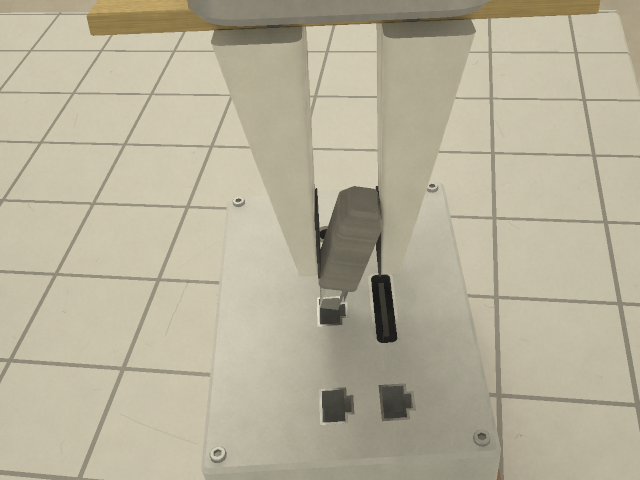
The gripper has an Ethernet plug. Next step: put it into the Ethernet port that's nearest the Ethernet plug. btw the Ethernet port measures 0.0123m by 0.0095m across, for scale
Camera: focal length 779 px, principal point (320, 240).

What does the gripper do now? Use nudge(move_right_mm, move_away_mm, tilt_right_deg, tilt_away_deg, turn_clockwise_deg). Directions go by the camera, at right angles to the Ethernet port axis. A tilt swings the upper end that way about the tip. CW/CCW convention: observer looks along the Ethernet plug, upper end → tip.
nudge(-0.4, -1.1, -15, 11, -1)
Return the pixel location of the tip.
(328, 295)
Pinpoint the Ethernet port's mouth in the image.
(329, 311)
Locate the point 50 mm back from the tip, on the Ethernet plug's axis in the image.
(360, 208)
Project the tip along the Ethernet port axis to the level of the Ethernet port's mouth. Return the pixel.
(330, 308)
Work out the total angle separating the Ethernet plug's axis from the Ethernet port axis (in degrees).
18°
